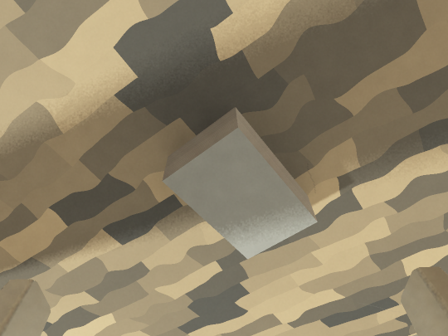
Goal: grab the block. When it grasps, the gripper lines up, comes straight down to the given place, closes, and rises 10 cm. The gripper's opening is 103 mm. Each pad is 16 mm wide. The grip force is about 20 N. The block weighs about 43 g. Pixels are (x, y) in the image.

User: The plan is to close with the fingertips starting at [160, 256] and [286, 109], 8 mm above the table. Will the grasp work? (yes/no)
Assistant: yes
